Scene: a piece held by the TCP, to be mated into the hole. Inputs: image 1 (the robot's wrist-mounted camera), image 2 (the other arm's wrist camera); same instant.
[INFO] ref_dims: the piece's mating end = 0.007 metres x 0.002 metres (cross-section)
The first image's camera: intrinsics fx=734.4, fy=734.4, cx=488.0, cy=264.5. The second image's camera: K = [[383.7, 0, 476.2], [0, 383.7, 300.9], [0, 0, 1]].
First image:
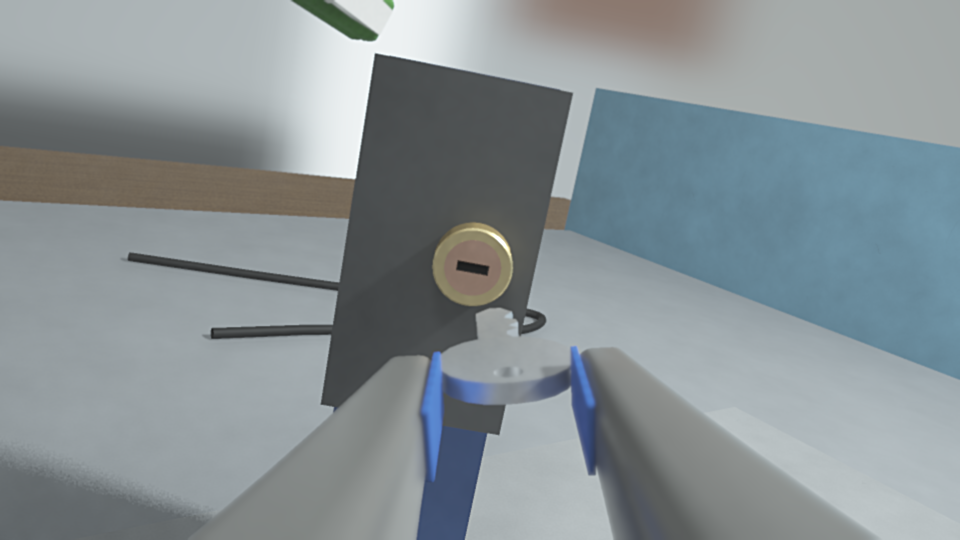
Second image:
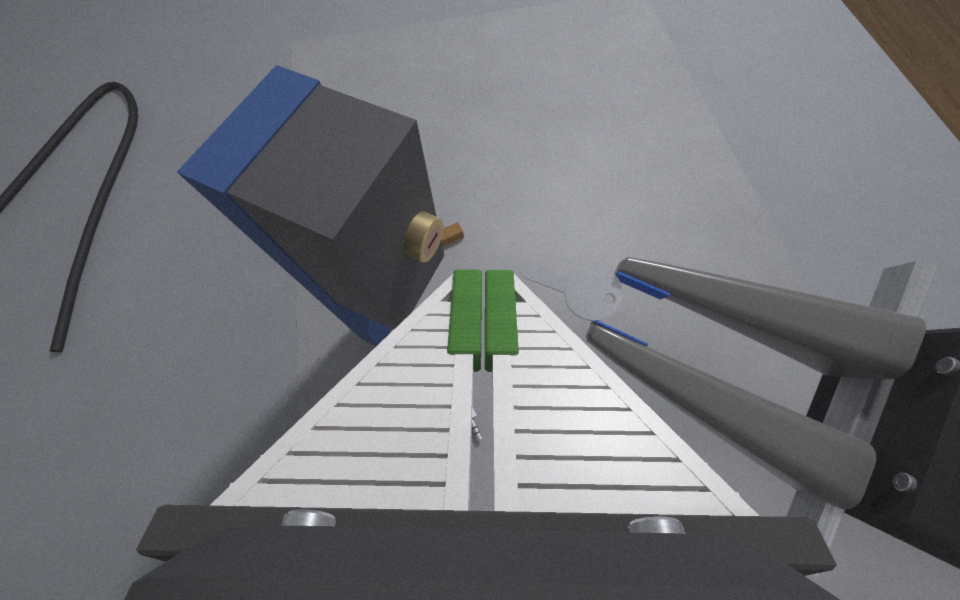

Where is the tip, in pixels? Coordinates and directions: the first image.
(494, 313)

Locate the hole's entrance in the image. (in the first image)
(472, 268)

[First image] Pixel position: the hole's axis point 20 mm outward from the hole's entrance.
(472, 291)

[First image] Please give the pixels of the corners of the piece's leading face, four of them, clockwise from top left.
(488, 308), (500, 308), (500, 318), (489, 319)

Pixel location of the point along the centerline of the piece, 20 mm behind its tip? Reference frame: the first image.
(502, 349)

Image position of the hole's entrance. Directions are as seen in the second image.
(432, 241)

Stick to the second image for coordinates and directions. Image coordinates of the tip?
(519, 265)

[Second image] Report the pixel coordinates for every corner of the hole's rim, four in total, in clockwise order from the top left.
(436, 231), (437, 235), (428, 250), (427, 247)

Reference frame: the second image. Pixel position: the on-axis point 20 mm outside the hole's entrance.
(479, 260)

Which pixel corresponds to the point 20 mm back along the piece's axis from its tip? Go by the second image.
(570, 285)

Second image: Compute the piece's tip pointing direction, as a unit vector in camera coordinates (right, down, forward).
[-0.91, -0.37, 0.19]

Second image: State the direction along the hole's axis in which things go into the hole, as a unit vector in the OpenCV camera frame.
[-0.90, -0.40, 0.18]

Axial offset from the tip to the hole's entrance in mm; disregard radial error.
34 mm

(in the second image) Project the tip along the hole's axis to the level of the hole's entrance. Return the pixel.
(437, 231)

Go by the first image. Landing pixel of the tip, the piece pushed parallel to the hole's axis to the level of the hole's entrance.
(491, 268)

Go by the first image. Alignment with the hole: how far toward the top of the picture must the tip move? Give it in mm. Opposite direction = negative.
0

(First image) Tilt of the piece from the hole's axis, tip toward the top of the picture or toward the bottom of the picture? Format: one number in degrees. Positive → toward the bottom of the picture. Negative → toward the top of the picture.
1.4

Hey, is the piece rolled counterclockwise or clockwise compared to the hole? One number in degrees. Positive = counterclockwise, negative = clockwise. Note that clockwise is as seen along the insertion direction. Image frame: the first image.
13.8

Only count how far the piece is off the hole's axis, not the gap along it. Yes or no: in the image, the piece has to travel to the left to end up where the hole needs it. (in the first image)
Yes

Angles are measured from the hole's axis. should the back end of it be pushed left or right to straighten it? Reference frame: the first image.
left

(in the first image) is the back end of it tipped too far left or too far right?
right

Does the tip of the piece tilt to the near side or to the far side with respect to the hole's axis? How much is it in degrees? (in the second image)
0.9° to the far side
